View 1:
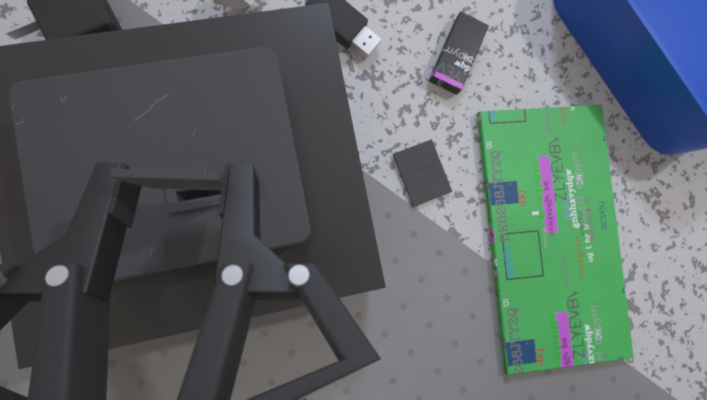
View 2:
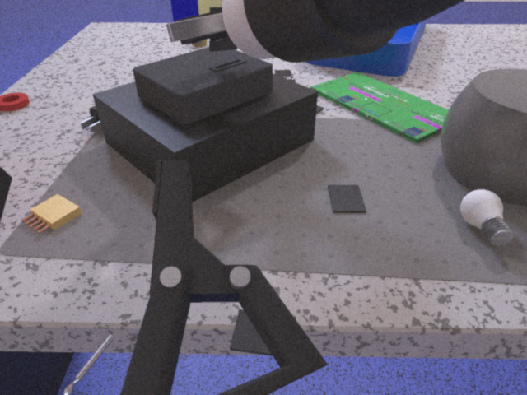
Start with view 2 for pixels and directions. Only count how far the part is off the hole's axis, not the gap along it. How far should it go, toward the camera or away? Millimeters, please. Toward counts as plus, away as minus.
-1.2 mm
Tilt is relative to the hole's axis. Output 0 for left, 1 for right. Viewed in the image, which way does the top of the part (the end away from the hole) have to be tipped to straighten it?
0
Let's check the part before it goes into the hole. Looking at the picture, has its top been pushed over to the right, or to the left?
Right
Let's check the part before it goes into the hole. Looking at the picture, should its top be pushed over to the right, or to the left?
Left
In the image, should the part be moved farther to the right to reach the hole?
Yes
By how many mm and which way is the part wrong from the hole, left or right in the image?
2.9 mm left
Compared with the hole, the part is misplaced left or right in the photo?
Left
